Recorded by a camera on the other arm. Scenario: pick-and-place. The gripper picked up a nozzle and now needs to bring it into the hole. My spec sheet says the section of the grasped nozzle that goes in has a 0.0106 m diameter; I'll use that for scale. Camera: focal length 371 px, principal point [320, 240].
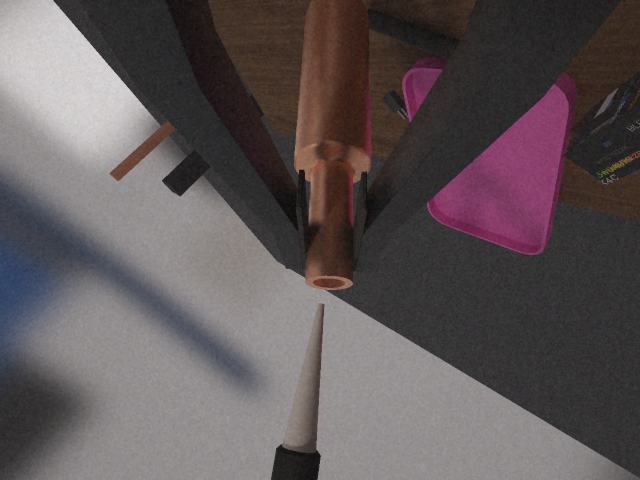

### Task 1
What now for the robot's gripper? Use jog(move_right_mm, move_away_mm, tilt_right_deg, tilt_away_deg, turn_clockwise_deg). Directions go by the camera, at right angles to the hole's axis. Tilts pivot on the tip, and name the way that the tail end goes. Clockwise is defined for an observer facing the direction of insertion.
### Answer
jog(2.4, -1.3, 7, -3, 0)
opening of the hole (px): [328, 283]
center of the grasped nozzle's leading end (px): [321, 303]
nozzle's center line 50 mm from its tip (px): [296, 467]
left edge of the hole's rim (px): [312, 282]
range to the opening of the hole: 13.1 cm
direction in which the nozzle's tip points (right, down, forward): [0.15, -0.93, 0.34]
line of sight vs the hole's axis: 73°
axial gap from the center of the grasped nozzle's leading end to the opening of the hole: 7 mm
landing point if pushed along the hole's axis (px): [322, 284]
